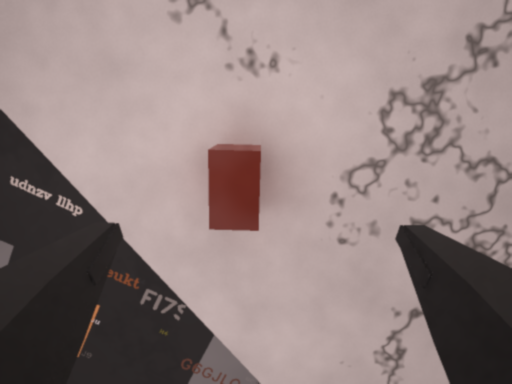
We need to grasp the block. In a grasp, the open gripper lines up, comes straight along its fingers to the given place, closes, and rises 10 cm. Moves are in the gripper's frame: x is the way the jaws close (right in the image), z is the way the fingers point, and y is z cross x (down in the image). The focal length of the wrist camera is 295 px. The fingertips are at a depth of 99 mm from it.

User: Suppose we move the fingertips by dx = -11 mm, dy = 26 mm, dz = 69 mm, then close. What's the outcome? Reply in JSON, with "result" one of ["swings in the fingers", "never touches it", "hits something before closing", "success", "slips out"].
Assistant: {"result": "success"}

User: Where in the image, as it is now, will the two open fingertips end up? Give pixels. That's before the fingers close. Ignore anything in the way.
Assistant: (160, 185) and (320, 186)

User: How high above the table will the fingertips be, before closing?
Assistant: 22 mm

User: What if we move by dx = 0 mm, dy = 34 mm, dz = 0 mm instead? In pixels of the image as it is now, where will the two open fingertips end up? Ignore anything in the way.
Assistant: (142, 293) and (374, 295)

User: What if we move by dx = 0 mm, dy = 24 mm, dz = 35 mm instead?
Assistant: (162, 220) and (355, 221)

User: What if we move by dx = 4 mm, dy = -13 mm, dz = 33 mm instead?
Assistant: (155, 151) and (384, 152)

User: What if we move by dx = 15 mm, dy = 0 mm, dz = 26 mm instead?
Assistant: (181, 188) and (408, 190)

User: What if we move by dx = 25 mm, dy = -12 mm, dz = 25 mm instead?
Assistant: (203, 164) and (445, 165)

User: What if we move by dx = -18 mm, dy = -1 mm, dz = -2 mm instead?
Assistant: (63, 231) and (344, 233)

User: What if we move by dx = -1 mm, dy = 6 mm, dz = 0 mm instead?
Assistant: (123, 242) and (390, 244)

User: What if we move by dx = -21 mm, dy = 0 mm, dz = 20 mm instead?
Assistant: (88, 195) and (323, 197)
